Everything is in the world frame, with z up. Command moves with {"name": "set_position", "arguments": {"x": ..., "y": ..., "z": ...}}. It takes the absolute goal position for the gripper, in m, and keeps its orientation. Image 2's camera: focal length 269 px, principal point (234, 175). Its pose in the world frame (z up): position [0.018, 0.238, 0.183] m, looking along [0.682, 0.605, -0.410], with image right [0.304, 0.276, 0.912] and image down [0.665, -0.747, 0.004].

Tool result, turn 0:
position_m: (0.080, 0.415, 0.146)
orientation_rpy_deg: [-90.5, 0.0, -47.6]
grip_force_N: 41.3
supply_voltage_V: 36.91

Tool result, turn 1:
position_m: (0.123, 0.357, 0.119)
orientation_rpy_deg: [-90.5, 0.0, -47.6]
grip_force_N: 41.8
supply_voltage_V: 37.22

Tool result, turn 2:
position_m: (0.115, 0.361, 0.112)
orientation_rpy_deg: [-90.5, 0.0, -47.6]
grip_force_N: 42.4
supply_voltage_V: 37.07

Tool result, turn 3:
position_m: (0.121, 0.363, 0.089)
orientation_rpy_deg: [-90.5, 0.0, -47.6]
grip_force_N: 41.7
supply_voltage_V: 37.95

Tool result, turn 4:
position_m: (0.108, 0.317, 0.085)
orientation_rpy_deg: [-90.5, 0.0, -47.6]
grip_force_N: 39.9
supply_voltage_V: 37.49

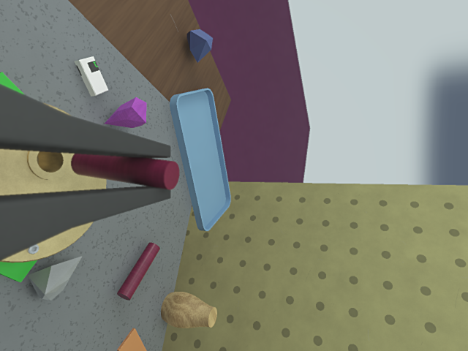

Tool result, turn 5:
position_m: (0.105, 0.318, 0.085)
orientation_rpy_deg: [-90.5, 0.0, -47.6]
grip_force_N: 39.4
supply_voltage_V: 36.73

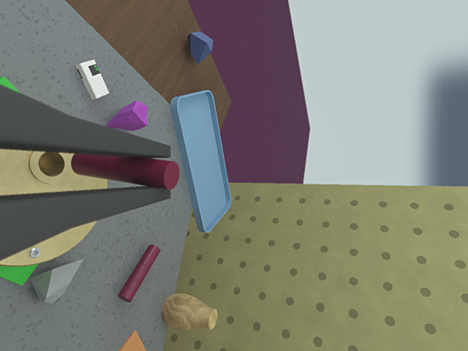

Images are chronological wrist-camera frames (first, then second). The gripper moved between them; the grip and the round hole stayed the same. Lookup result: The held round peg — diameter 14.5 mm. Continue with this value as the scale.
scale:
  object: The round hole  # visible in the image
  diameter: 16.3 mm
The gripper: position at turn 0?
(0.080, 0.415, 0.146)

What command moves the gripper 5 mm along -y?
{"name": "set_position", "arguments": {"x": 0.105, "y": 0.313, "z": 0.085}}

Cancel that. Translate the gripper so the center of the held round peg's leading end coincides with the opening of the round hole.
{"name": "set_position", "arguments": {"x": 0.108, "y": 0.321, "z": 0.052}}

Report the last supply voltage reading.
36.73 V
